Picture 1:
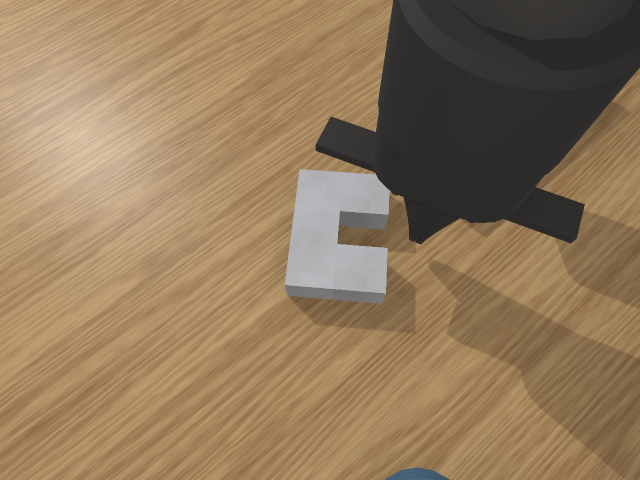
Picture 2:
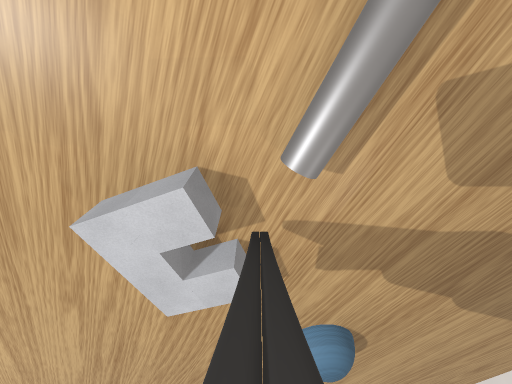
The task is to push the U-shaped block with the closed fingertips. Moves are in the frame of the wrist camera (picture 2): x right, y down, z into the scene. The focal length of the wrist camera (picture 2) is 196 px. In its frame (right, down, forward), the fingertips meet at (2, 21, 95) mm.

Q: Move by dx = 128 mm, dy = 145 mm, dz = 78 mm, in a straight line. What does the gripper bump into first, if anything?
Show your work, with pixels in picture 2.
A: Path of the gripper's tip: (259, 234) to (403, 379)
Height above the table: 14 mm to 19 mm
Nothing is in the way.
Answer: Nothing
